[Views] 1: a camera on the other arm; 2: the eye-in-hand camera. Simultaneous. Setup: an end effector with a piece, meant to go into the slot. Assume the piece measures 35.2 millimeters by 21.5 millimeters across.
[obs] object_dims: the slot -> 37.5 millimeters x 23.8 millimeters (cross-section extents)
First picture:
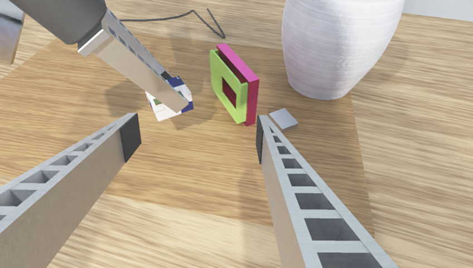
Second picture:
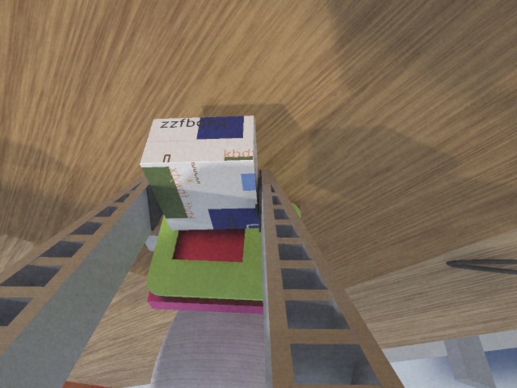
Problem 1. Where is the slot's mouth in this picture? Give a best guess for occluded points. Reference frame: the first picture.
(228, 93)
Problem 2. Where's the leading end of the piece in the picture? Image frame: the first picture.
(186, 92)
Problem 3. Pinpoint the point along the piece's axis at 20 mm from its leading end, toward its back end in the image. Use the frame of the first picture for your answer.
(168, 97)
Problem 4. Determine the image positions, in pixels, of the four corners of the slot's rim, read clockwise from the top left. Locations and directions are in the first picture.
(220, 75), (235, 94), (235, 111), (221, 92)
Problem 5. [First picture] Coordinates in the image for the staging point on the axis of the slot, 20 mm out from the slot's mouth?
(211, 98)
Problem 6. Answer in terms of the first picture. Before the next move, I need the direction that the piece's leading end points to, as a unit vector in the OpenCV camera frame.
[0.88, -0.35, 0.33]
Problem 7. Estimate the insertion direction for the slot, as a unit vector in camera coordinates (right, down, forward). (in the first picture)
[0.89, -0.32, 0.31]
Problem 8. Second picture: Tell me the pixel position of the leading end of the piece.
(217, 207)
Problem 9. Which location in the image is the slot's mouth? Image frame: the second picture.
(209, 240)
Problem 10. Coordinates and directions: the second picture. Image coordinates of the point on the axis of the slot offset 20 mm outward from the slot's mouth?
(204, 220)
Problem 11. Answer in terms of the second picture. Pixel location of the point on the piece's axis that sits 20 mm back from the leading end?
(209, 176)
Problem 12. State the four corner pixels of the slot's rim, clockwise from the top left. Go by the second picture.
(180, 220), (245, 222), (242, 261), (171, 258)
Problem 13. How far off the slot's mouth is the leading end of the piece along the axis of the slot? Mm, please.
45.0 mm
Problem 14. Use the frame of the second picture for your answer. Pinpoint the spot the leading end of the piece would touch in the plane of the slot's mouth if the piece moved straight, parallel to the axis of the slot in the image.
(226, 256)
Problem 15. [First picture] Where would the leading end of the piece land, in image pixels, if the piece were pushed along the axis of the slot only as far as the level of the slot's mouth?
(224, 81)
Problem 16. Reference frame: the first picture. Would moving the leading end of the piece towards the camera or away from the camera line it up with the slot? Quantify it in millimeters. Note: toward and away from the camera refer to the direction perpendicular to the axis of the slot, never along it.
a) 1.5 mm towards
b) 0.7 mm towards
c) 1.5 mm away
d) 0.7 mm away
a
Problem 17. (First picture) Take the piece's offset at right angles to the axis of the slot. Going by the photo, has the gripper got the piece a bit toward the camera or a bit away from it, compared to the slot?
A bit away from the camera, 1.5 mm.
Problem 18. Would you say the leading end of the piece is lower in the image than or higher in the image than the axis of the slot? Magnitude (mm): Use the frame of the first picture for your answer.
13.9 mm higher
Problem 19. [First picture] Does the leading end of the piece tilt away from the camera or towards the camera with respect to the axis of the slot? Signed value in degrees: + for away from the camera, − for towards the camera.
1
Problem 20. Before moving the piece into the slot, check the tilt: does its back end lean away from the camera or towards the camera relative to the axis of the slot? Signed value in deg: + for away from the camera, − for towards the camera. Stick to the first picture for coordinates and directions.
-1
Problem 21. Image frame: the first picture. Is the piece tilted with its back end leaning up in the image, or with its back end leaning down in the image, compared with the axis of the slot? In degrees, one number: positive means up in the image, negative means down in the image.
-2
